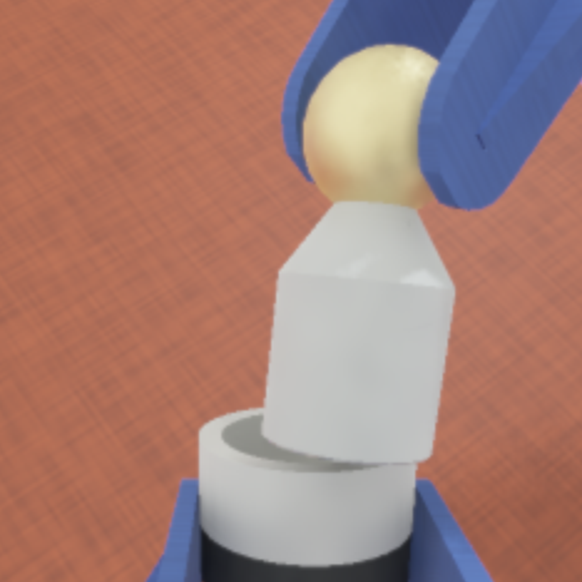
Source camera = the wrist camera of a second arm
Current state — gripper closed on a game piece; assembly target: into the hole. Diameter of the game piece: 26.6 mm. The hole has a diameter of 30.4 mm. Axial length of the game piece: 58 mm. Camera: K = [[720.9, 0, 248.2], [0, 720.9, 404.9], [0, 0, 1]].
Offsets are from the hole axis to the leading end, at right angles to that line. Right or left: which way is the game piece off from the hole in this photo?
It's off to the right.

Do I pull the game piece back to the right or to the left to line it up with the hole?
left

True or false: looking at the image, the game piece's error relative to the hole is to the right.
True

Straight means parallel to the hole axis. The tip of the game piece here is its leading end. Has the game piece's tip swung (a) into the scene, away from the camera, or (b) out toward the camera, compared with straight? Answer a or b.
b

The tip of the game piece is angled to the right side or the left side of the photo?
It is angled to the left side.

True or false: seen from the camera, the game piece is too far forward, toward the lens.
True

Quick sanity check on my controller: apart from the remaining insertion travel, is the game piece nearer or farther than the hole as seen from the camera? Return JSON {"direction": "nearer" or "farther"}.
{"direction": "nearer"}
